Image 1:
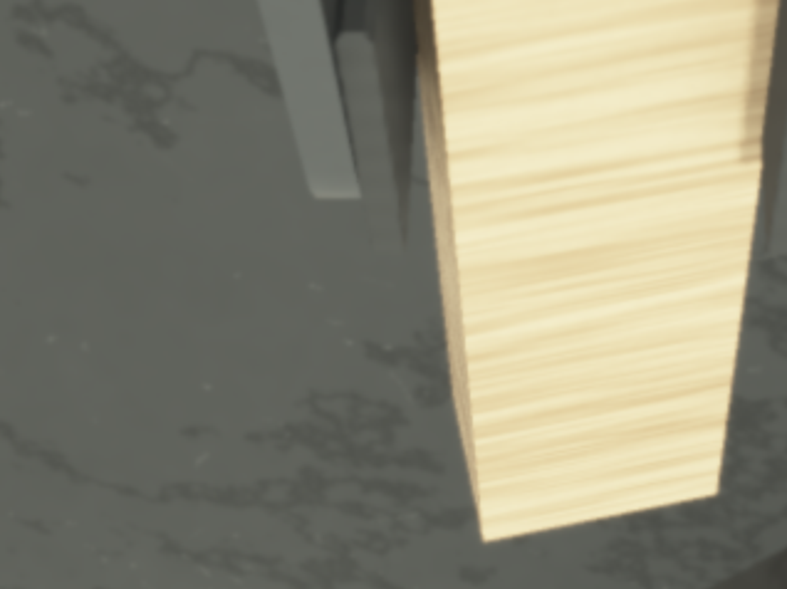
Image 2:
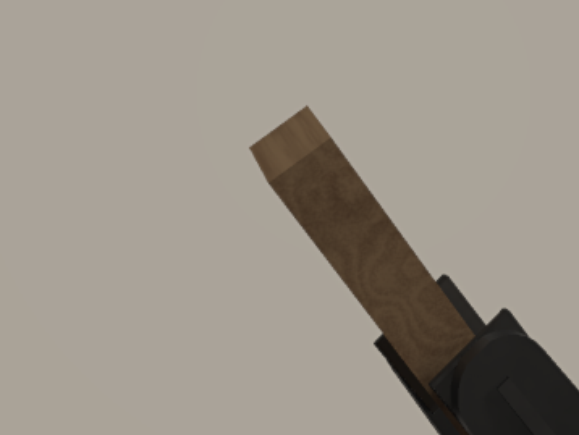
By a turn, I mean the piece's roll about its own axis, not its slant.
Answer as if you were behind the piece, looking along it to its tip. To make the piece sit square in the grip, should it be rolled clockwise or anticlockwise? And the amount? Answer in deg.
clockwise, 12.6°

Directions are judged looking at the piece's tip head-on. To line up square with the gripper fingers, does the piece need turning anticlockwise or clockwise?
anticlockwise

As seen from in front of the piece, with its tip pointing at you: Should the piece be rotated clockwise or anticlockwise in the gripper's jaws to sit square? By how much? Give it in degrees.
anticlockwise, 12.6°

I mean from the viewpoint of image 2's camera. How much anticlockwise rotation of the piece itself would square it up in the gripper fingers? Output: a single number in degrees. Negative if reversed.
12.6
